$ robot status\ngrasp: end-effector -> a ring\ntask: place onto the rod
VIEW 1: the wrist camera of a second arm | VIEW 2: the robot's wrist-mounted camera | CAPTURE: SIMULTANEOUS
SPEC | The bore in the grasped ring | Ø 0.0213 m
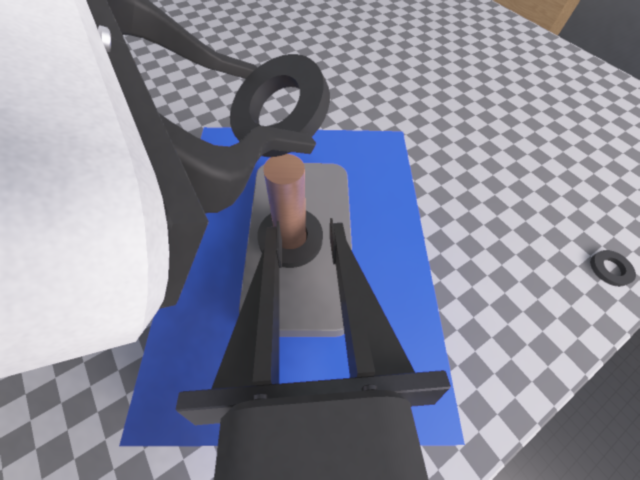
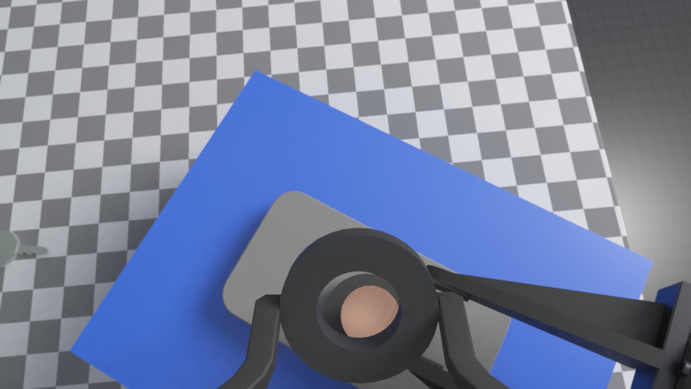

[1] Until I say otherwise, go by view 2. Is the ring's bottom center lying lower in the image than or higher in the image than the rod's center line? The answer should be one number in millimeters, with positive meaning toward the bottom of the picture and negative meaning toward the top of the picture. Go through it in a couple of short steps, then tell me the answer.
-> Bottom at [358, 300], rod at [370, 315]
Gap along the axis ≈ 26.8 mm
Pushed straight on, it lands at [358, 305]
Its miss has a component of 9.7 px toward the top of the picture
Scale that way ≈ 3.26 px/mm
Offset = 9.7 / 3.26 = 3.0 mm
Answer: -3.0

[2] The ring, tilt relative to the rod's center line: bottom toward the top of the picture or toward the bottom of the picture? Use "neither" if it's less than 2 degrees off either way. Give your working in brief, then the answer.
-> Bottom at [358, 300]
10 mm back along its center line: [358, 318]
If it were straight, that would be at [358, 297]
The difference has a component of 20.1 px toward the bottom of the picture
At about 4.26 px/mm, that's 20.1 / 4.26 = 4.7 mm
Its rear end leans asin(4.7 / 10) = 28° that way, so its bottom points toward the top of the picture
Answer: up
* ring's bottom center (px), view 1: [282, 111]
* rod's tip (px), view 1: [284, 168]
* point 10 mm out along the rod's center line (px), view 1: [282, 152]
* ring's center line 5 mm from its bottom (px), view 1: [276, 102]
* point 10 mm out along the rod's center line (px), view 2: [371, 314]
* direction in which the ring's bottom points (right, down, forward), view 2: [0.02, -0.21, 0.98]
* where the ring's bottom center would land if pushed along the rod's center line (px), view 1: [286, 161]

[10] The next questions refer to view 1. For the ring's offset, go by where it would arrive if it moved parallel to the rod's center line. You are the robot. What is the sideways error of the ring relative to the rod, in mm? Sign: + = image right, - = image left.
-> +1.4 mm

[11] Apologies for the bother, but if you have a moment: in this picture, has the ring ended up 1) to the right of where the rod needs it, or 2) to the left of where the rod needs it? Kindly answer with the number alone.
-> 1
